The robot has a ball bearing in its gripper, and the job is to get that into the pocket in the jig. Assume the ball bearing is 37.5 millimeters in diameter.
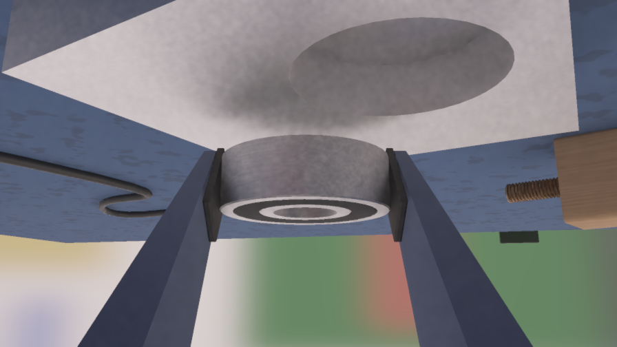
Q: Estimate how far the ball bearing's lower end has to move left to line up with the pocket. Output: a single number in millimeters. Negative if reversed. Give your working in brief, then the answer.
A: Leading end at [305, 161], pocket at [396, 77]
Gap along the axis ≈ 8.1 mm
Pushed straight in, it lands at [305, 127]
Its miss has a component of 91.1 px left
Scale that way ≈ 4.9 px/mm
Offset = 91.1 / 4.9 = 18.6 mm
=> -18.6
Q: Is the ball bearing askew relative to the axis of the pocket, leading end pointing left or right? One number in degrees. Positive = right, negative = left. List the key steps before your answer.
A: Leading end at [305, 161]
10 mm back along its center line: [305, 204]
If it were straight, that would be at [305, 204]
The difference has a component of 0.0 px right
At about 4.46 px/mm, that's 0.0 / 4.46 = 0.0 mm
Its tail end leans asin(0.0 / 10) = 0° that way
=> 0
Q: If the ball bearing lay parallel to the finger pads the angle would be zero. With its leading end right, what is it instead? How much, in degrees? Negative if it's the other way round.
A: 0
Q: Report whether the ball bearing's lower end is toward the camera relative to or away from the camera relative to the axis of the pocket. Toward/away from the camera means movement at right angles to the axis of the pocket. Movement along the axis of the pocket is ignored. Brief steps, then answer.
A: Leading end at [305, 161], pocket at [396, 77]
Gap along the axis ≈ 8.1 mm
Pushed straight in, it lands at [305, 127]
Its miss has a component of 45.9 px away from the camera
Scale that way ≈ 1.83 px/mm
Offset = 45.9 / 1.83 = 25.1 mm
=> away
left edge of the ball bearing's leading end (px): [224, 163]
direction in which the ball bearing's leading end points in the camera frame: [0.00, -0.97, 0.24]
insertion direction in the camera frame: [0.00, -0.97, 0.23]
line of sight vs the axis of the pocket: 65°
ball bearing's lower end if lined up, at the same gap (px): [399, 121]
